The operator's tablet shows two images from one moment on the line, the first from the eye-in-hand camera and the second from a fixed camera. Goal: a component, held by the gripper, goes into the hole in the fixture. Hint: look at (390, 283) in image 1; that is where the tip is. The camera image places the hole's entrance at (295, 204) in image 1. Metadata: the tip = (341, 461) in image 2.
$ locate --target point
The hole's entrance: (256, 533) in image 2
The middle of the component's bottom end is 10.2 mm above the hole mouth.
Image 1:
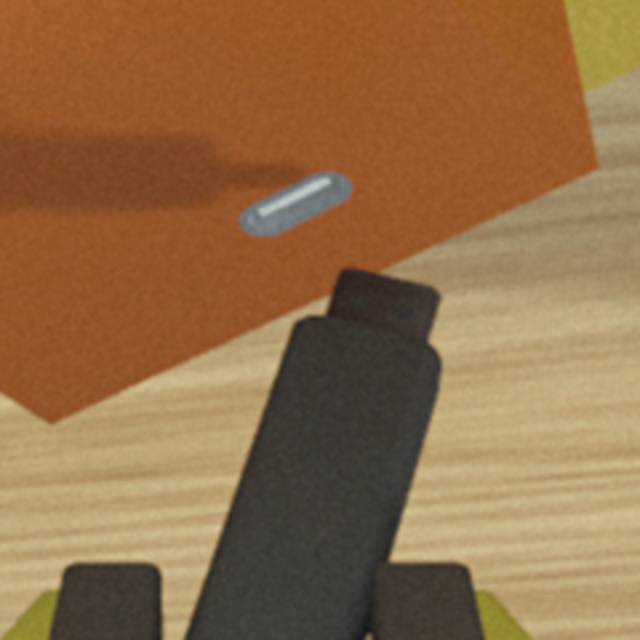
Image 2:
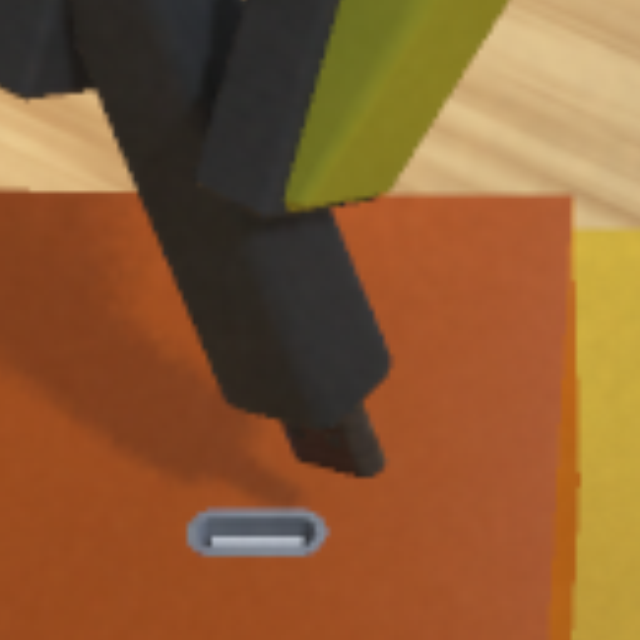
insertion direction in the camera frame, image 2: [-0.03, 0.78, 0.62]
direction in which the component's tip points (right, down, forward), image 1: [0.28, -0.82, 0.51]
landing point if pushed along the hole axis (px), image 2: (347, 554)
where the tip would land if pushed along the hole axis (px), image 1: (377, 182)
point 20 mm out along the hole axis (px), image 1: (315, 409)
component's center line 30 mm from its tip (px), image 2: (205, 128)
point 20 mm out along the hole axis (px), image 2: (242, 347)
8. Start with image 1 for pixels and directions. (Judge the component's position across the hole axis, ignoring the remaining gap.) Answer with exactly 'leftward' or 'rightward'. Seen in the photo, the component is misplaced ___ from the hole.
rightward
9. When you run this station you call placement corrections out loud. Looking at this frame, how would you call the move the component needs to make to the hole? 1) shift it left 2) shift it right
1
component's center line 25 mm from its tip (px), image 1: (303, 557)
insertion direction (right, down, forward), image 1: [-0.07, -0.84, 0.54]
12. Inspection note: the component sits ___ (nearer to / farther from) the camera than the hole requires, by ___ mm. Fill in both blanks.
Nearer to, 1.5 mm
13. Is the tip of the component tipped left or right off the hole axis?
right
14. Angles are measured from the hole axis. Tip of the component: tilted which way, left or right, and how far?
20° to the right
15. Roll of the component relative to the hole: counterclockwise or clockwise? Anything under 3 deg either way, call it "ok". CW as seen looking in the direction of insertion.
clockwise
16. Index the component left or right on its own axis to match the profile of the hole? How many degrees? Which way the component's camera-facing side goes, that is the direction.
left, 35 deg
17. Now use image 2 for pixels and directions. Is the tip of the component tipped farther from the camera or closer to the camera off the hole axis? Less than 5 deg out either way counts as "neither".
closer
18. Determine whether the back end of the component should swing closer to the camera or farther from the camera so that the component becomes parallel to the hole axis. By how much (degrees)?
closer, 13 deg
